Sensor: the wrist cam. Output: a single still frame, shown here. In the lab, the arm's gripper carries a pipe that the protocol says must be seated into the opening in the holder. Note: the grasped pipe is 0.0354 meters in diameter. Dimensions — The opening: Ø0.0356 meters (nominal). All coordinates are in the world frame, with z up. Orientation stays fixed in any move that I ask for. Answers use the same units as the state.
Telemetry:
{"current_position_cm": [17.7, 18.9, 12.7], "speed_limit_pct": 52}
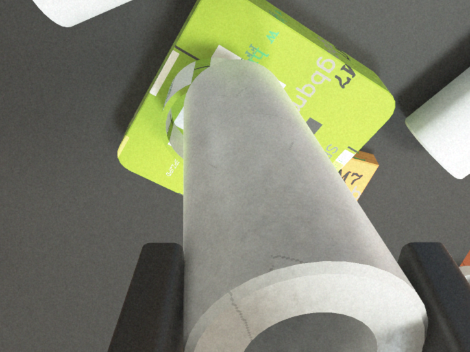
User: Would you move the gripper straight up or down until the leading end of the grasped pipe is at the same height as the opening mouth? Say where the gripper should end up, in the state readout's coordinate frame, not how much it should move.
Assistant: [17.7, 18.9, 12.1]
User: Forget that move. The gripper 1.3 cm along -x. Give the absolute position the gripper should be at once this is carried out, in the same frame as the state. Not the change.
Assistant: [16.4, 18.9, 12.7]
